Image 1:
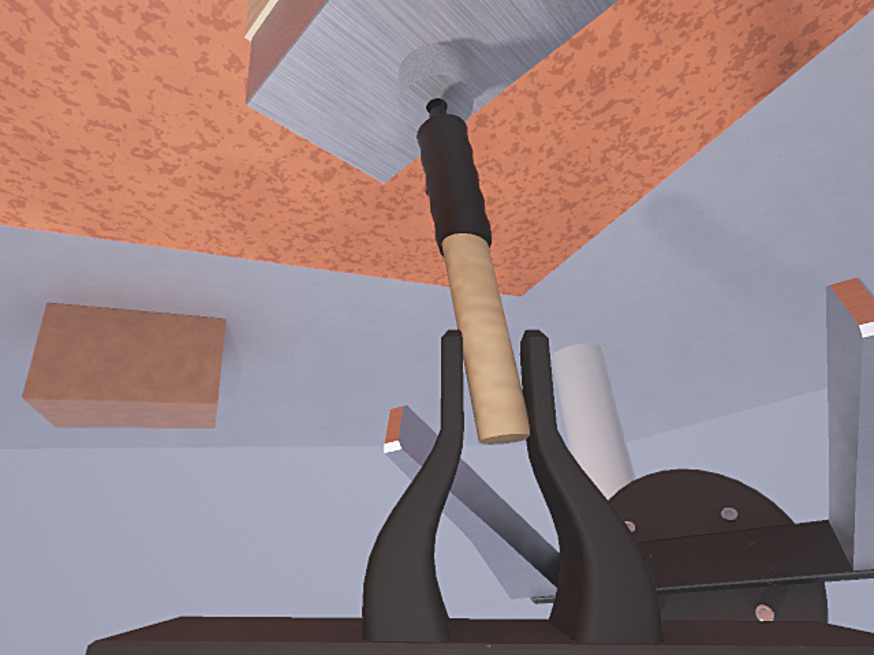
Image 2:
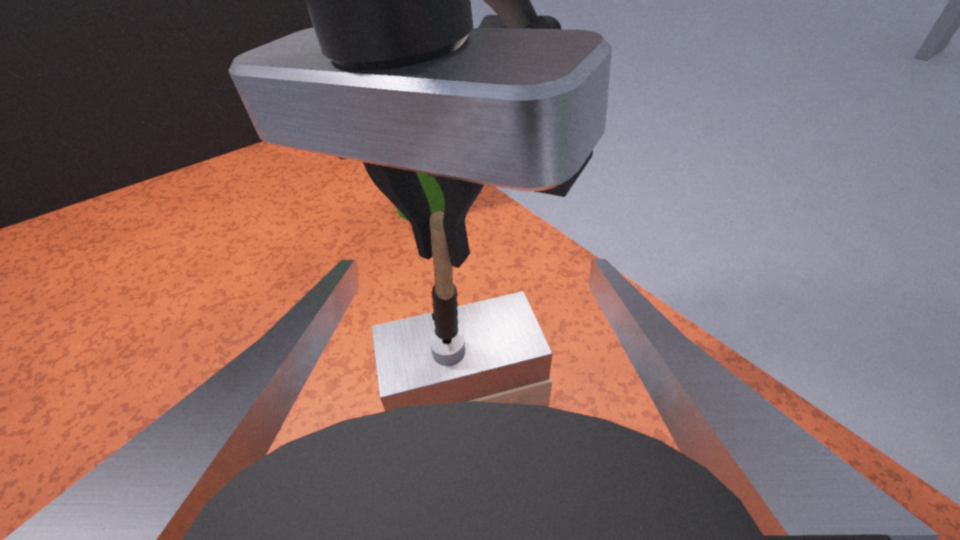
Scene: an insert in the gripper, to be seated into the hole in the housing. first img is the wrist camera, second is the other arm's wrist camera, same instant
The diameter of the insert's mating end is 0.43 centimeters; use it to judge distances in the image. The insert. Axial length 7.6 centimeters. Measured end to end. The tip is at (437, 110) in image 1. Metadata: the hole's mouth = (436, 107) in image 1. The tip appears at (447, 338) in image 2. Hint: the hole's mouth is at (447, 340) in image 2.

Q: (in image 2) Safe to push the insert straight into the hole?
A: No. Swing the insert's rear end 3.1° left and 2.8° to the far side, pivoting on its tip. Then push it straight in.
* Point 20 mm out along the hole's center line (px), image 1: (444, 174)
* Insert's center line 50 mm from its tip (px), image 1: (477, 302)
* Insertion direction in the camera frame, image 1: [-0.08, -0.91, 0.40]
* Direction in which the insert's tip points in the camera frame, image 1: [-0.15, -0.91, 0.39]
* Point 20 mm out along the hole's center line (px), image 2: (443, 315)
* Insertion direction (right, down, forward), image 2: [0.04, 0.71, 0.70]
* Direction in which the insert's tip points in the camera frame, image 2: [-0.02, 0.68, 0.73]
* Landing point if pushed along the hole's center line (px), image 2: (447, 340)
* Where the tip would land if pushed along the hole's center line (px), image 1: (436, 106)
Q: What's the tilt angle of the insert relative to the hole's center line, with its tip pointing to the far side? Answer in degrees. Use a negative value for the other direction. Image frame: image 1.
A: -0.6
